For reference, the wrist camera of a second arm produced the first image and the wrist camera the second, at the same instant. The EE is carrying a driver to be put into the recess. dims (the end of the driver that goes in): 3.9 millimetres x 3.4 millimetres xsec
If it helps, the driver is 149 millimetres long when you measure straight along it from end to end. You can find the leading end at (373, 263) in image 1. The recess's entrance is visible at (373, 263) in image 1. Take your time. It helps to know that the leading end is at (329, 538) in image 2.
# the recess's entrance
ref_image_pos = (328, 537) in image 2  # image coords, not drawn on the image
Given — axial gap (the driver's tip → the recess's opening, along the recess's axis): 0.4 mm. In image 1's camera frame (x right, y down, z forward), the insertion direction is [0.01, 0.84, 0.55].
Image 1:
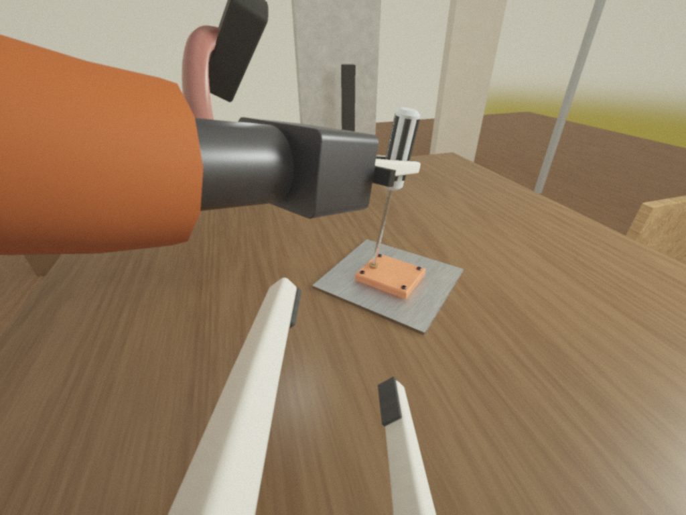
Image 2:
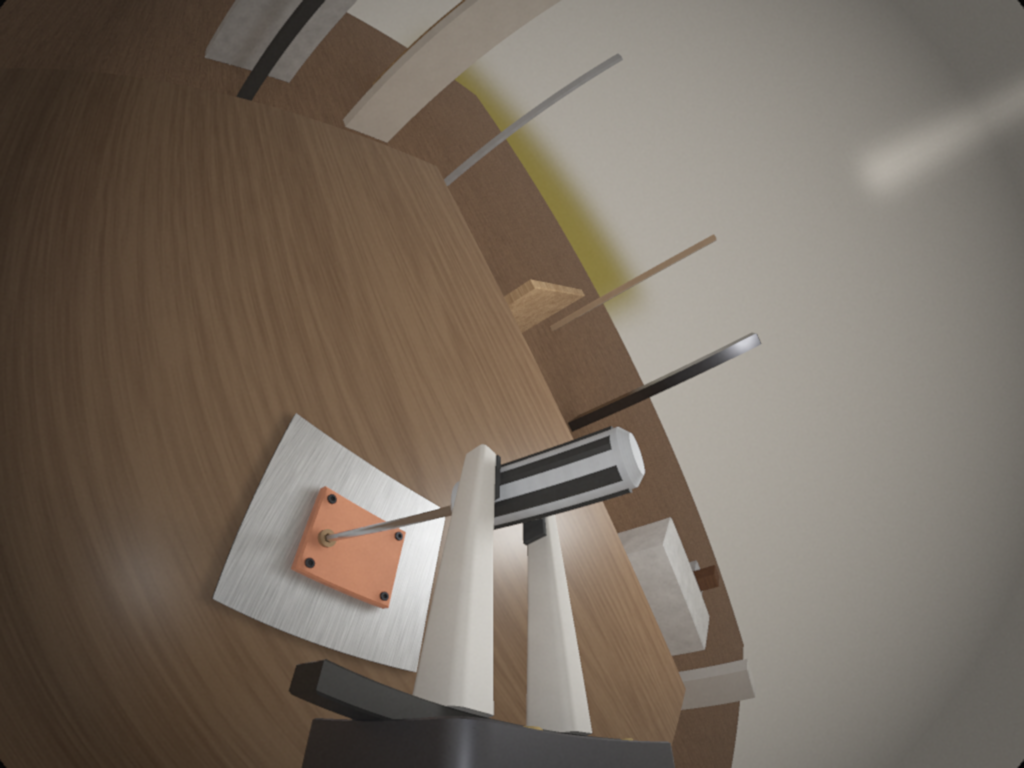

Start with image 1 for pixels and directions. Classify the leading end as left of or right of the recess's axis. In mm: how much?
Right, 0.2 mm
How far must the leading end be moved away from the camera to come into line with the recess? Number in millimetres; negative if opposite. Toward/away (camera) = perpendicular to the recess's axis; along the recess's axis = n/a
0.1
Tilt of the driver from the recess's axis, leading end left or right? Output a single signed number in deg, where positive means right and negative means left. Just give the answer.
-8
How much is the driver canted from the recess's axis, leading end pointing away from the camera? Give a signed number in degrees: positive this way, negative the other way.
1
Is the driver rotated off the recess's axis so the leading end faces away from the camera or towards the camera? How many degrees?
Away, 1 degree
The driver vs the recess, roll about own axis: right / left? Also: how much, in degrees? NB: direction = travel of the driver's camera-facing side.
Unclear from this view: probably between 35 degrees left and 1 degree left. A closer look or another angle would help.
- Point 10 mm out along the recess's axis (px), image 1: (374, 255)
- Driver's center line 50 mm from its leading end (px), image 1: (383, 221)
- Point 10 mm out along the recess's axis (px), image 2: (337, 535)
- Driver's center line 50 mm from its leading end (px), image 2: (396, 523)
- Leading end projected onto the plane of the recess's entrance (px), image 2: (328, 538)
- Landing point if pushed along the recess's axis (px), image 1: (373, 264)
